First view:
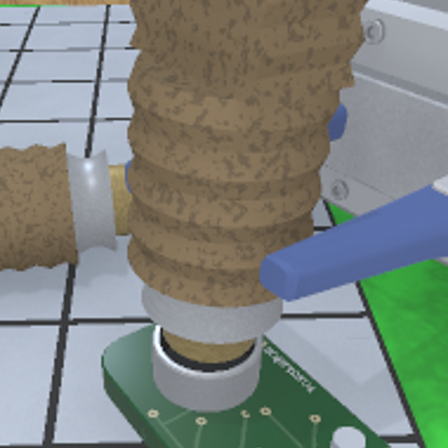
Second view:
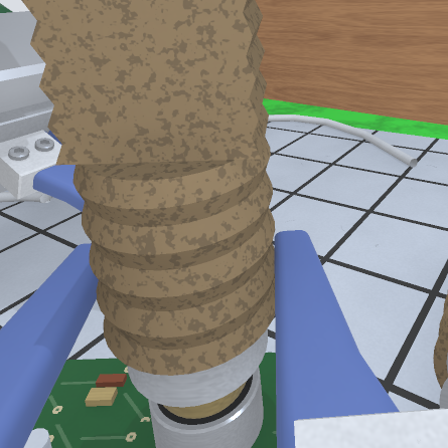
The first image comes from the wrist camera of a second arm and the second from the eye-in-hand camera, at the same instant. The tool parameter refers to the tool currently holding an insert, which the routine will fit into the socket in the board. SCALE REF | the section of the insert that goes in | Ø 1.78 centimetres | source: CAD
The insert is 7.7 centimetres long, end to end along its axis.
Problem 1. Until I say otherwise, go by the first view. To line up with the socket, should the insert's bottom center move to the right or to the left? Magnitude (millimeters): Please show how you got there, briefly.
Bottom at [208, 332], socket at [207, 336]
Gap along the axis ≈ 1.1 mm
Pushed straight in, it lands at [208, 336]
Its miss has a component of 1.0 px to the right
Scale that way ≈ 5.2 px/mm
Offset = 1.0 / 5.2 = 0.2 mm
Final answer: 0.2 mm left
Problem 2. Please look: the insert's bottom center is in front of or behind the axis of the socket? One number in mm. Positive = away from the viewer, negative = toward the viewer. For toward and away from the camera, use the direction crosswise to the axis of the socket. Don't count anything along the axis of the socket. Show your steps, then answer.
The first view: bottom at [208, 332], socket at [207, 336]
The second view: bottom at [203, 376], socket at [205, 380]
Let g be the gap along the axis, d the offset away from the first view's camera, and s the offset to the right in the first view
s ≈ 0.2 mm
In the first view it looks 0.8 mm out along the axis: 0.72 g + 0.69 d = 0.8
In the second view it looks 0.7 mm out along the axis: 0.72 g - 0.57 d - 0.39 s = 0.7
Solving: g = 1.1 mm, d = 0.0 mm
Final answer: 0.0
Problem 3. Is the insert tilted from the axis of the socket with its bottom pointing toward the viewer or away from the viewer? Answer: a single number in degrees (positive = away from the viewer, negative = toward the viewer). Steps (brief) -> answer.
If it were straight, the insert would be seen about 47° from end-on
It's seen about 50° from end-on
Its back end leans 50 - 47 = 3° away from the viewer, so its bottom points toward the viewer
Final answer: -3
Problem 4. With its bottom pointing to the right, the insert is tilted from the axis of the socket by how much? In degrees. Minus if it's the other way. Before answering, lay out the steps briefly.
Bottom at [208, 332]
50 mm back along its center line: [234, 67]
If it were straight, that would be at [220, 74]
The difference has a component of 14.8 px to the right
At about 7.03 px/mm, that's 14.8 / 7.03 = 2.1 mm
Its back end leans asin(2.1 / 50) = 2° that way, so its bottom points to the left
Final answer: -2
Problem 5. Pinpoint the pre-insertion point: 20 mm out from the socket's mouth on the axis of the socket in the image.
[211, 252]
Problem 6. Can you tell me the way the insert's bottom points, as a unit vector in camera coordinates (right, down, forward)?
[-0.04, 0.79, 0.61]
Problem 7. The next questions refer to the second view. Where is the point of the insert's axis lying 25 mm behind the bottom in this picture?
[190, 268]
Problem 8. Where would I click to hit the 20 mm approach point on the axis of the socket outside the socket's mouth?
[193, 290]
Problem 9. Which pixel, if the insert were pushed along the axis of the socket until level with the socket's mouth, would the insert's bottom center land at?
[204, 380]
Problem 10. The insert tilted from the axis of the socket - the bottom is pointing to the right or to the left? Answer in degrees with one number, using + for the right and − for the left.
0
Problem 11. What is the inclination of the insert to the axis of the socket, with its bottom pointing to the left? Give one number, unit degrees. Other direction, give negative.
0
